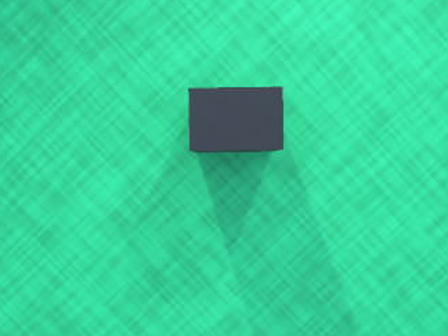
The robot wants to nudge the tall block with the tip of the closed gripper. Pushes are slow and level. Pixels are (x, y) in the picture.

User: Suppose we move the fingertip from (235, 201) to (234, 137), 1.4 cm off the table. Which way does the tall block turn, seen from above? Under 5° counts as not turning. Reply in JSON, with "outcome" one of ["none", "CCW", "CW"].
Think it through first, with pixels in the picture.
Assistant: In the picture, it goes mostly up.
The center of mass is at (234, 123).
The push's line passes through the center of mass.
Pushing up, through the center of mass, slides it with almost no turn.
Answer: {"outcome": "none"}
